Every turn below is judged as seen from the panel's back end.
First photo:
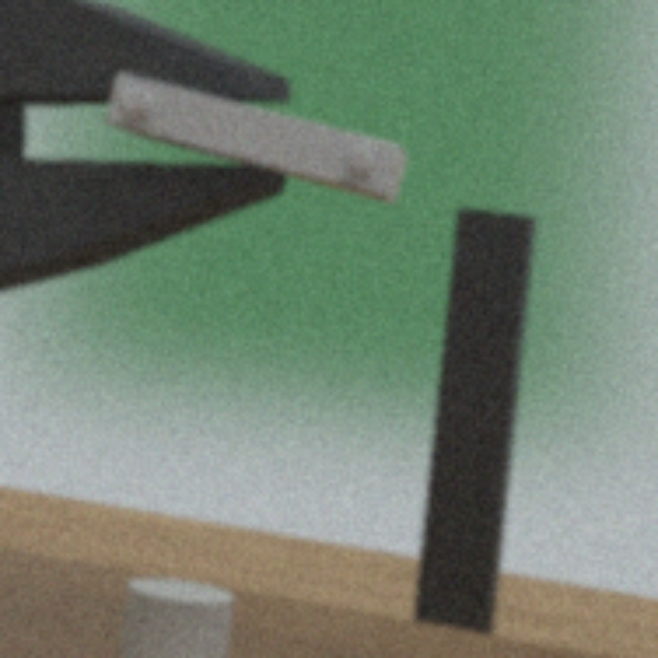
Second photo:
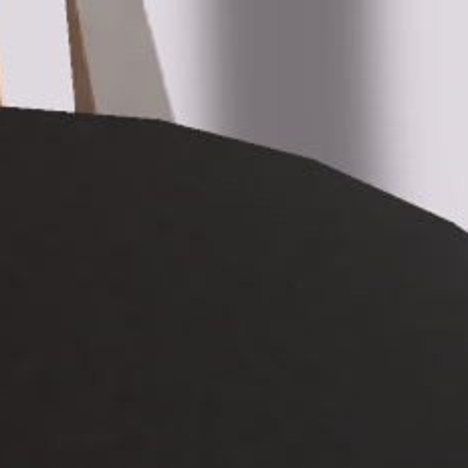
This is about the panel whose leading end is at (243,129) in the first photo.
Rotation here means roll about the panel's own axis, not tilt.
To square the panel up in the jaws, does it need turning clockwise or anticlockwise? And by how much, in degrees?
11° clockwise
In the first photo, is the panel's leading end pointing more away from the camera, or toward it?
Toward
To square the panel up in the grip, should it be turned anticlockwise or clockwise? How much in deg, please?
11° clockwise
